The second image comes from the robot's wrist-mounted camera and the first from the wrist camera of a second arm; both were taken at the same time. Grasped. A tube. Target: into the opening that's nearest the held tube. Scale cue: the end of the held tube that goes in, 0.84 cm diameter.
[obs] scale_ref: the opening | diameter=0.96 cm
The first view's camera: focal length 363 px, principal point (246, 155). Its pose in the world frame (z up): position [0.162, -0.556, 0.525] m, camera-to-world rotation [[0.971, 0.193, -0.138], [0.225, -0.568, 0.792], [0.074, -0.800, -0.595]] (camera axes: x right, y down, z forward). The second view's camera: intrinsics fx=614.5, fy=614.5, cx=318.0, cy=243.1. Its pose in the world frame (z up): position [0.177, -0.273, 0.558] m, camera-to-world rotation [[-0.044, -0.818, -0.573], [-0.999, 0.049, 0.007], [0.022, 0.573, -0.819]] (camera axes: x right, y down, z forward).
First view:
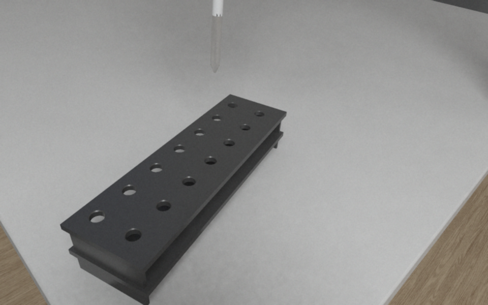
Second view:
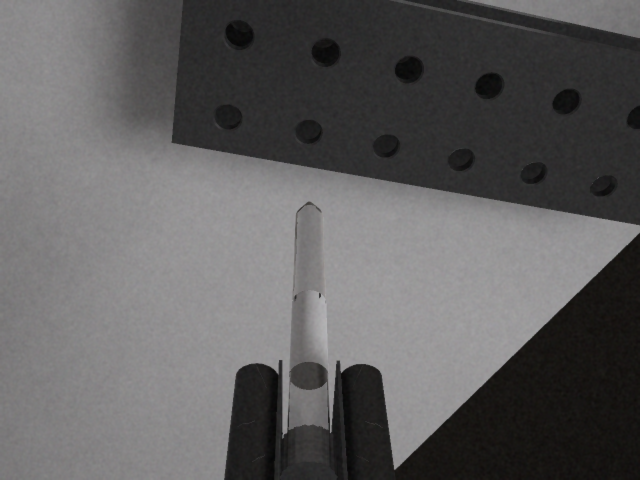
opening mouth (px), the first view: (217, 117)
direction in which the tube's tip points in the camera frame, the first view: [-0.10, 0.80, 0.59]
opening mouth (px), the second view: (308, 132)
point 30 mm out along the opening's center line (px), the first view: (218, 88)
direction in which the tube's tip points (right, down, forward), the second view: [-0.01, -0.56, 0.83]
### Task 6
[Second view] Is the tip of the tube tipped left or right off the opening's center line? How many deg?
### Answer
1° right
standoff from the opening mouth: 44.8 mm
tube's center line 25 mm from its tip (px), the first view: (215, 44)
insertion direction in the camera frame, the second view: [-0.02, -0.57, 0.82]
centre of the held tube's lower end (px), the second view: (309, 204)
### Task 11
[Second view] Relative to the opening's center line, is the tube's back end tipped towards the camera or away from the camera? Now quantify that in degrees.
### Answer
1° towards
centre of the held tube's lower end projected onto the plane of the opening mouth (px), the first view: (213, 116)
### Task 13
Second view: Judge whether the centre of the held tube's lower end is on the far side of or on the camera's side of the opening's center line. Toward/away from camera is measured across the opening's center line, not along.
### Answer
far side
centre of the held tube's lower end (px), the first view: (214, 72)
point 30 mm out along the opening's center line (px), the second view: (308, 171)
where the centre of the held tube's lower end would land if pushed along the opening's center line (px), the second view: (308, 141)
